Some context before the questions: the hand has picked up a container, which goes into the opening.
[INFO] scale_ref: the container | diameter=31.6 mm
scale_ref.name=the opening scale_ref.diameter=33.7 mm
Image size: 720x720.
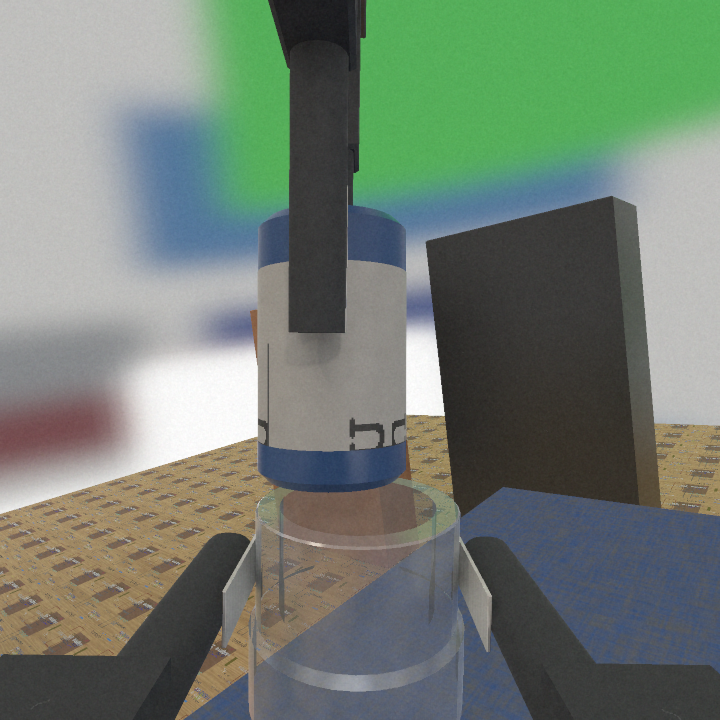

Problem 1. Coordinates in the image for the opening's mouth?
[358, 503]
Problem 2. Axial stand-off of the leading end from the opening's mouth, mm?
6 mm
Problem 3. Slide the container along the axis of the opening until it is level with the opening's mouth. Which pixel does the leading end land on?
[332, 504]
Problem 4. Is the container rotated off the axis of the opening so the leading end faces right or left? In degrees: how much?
Right, 0.7°
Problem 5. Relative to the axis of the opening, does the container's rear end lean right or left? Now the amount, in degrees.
Left, 0.7°
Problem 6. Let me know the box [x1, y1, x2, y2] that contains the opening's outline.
[279, 479, 436, 535]
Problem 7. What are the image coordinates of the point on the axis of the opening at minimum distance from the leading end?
[358, 474]
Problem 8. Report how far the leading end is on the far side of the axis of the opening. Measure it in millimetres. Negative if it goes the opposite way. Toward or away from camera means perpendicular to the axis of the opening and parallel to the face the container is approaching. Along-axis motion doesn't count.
-1
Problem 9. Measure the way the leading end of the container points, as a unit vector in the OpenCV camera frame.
[0.00, 1.00, -0.01]
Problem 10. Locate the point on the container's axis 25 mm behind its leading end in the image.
[332, 359]
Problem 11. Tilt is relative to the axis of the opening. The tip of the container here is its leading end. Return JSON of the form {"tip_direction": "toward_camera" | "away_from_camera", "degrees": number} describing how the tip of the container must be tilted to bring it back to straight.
{"tip_direction": "away_from_camera", "degrees": 4.0}
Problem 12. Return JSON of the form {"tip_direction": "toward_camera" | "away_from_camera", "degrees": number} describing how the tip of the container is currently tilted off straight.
{"tip_direction": "toward_camera", "degrees": 4.0}
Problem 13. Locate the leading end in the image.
[332, 475]
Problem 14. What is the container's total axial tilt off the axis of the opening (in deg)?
4.0°
